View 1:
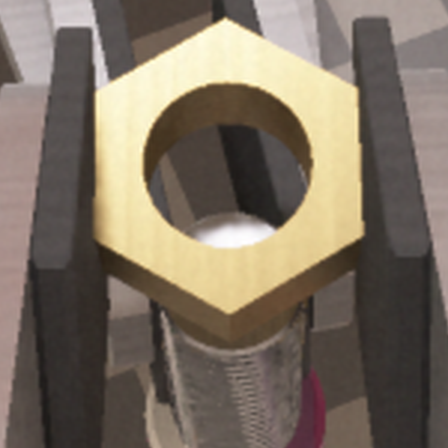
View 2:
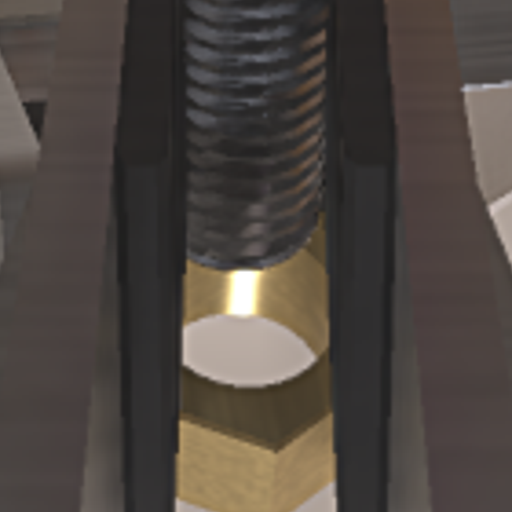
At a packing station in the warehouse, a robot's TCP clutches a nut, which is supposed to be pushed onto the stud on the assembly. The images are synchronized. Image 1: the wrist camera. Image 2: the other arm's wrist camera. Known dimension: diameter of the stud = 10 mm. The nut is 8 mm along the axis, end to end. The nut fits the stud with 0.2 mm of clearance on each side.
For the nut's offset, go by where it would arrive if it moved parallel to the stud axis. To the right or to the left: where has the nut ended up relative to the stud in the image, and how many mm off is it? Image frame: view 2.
To the right, 1 mm
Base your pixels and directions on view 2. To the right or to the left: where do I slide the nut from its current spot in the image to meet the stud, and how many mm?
To the left, 1 mm
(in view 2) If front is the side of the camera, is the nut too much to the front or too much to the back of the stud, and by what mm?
Too much to the front, 4 mm.
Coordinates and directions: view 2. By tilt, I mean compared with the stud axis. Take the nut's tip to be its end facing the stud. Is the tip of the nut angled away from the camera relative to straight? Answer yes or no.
no
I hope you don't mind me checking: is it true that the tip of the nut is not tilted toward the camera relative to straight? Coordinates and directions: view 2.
No
